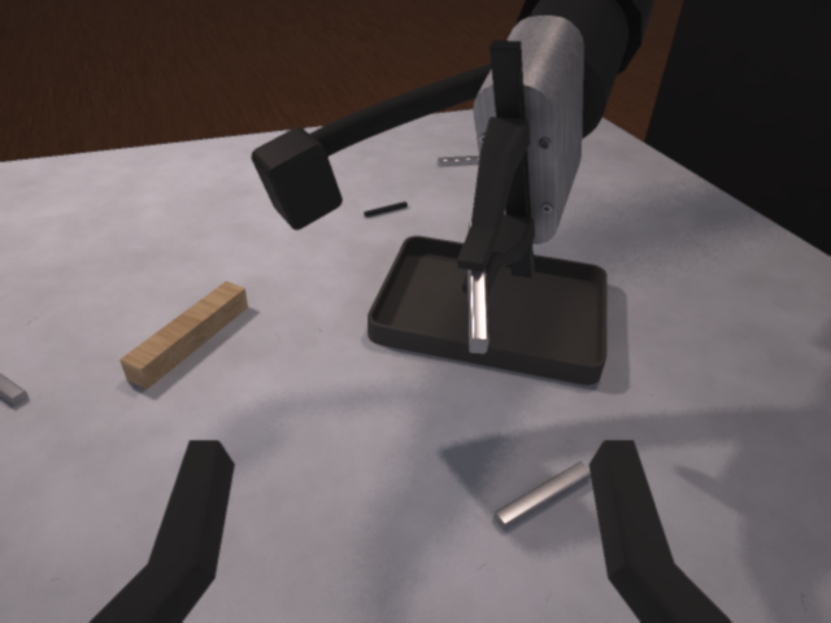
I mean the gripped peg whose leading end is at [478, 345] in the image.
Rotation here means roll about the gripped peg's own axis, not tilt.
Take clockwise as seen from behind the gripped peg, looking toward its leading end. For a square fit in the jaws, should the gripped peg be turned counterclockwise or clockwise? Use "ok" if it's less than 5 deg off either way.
clockwise
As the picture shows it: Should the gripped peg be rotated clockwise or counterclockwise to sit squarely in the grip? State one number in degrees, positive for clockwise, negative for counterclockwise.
-13
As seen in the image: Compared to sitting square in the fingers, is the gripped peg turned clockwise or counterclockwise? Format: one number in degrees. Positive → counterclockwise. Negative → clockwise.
-13
